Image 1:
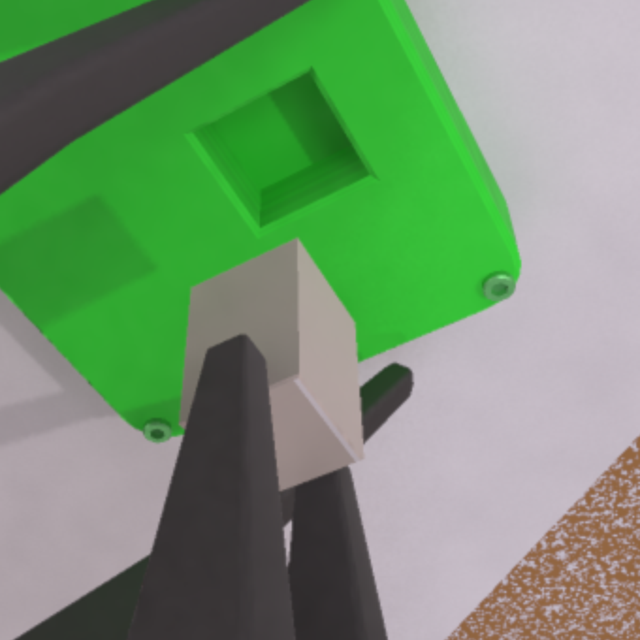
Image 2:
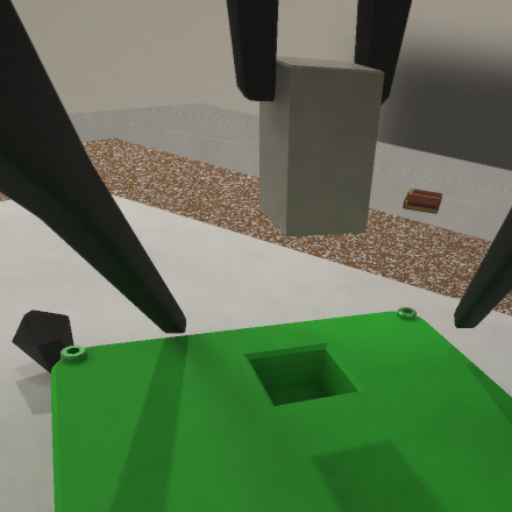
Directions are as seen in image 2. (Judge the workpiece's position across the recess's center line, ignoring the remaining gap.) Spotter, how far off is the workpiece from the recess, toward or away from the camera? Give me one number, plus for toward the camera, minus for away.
+1.4 mm

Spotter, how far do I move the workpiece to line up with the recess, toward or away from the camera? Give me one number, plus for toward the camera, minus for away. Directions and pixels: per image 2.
-1.4 mm

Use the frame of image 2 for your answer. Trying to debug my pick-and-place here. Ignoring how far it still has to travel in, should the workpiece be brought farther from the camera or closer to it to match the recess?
Farther
